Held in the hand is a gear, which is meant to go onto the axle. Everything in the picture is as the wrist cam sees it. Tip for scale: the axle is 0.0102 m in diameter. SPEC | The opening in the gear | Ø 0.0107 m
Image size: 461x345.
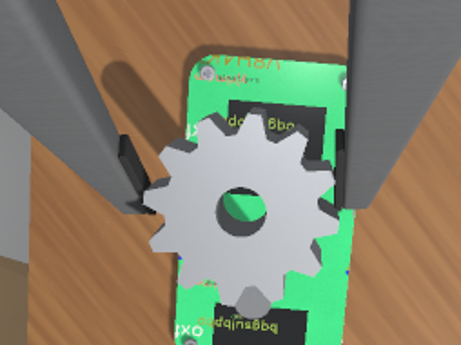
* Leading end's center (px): [246, 198]
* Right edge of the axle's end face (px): [271, 300]
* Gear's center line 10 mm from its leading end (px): [243, 207]
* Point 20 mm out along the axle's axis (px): [246, 326]
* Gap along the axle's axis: 26.8 mm
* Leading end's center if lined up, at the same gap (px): [244, 335]
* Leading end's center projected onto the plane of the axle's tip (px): [255, 178]
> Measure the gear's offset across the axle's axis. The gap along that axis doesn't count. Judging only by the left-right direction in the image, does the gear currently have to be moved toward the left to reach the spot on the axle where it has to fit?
Yes
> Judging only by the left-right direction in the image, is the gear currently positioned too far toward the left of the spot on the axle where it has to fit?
No
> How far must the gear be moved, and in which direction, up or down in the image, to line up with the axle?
32.8 mm down
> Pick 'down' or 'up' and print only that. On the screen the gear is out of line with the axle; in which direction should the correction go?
down
